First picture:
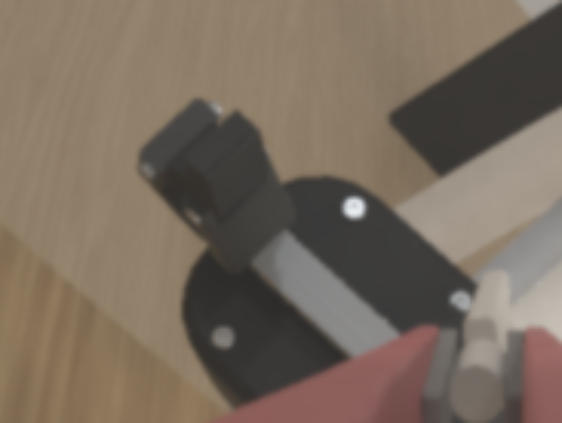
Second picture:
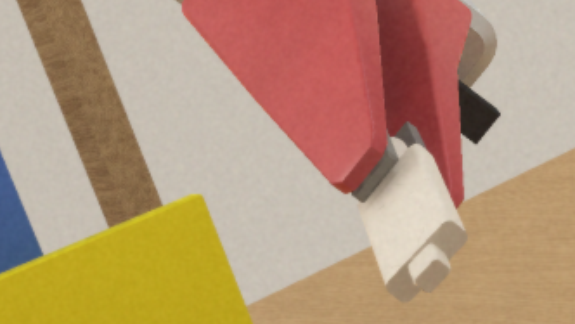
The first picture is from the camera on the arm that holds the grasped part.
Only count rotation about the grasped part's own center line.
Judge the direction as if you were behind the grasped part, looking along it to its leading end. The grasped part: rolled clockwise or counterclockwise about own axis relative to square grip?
counterclockwise
